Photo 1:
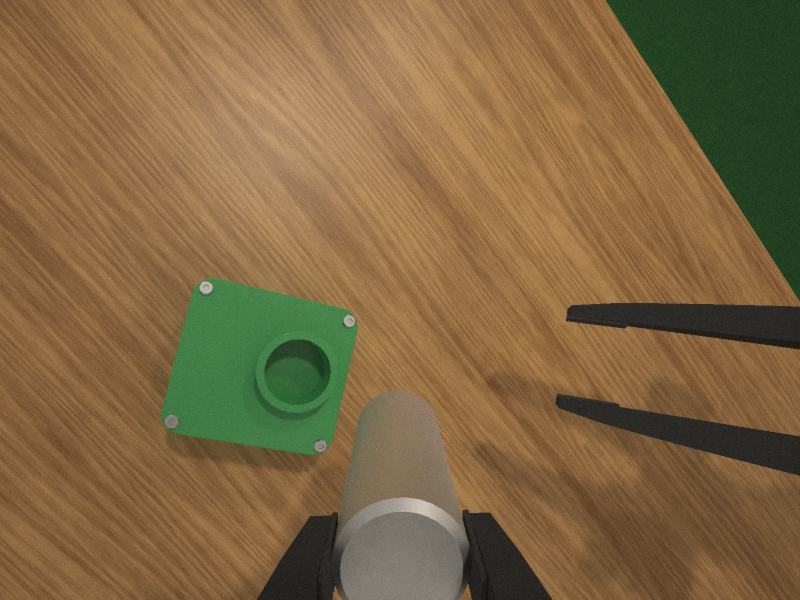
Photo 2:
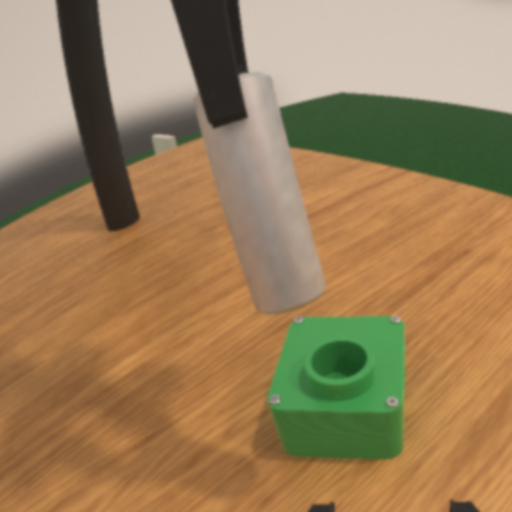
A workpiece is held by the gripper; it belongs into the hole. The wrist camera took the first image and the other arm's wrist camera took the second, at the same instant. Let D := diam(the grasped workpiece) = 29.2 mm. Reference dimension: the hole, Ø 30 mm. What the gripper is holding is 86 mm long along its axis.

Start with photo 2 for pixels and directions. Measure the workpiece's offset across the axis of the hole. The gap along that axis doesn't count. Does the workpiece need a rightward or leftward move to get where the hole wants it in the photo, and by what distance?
Rightward, 16.7 mm

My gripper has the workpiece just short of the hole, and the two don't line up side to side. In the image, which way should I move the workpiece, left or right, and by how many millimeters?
Right, 16.7 mm

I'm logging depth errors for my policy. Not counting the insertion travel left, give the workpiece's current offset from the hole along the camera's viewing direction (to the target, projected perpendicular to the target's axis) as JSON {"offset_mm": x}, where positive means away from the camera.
{"offset_mm": -28.8}

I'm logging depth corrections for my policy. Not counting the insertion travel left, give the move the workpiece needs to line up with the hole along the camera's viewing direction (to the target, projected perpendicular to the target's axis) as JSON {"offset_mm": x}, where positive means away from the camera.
{"offset_mm": 28.8}

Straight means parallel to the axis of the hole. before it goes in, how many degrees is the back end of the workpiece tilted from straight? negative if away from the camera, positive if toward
-16.0°

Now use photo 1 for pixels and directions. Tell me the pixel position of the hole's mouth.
(298, 372)

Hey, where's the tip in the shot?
(397, 428)

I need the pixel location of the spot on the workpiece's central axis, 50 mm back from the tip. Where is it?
(399, 490)

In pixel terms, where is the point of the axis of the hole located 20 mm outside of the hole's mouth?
(303, 376)

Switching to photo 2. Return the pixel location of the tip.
(291, 300)

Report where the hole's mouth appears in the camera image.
(338, 359)

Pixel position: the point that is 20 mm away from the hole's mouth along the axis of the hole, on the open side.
(334, 329)

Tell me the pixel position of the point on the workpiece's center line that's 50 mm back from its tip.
(255, 176)

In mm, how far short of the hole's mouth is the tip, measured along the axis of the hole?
60.5 mm

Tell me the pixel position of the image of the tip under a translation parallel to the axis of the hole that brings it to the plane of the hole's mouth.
(313, 404)

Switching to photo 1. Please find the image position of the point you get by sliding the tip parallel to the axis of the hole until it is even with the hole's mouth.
(361, 403)

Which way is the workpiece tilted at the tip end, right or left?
Right

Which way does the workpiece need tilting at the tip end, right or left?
Left

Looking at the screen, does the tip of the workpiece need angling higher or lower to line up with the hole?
Lower

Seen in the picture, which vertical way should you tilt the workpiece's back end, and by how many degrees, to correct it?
Up, 7.9°
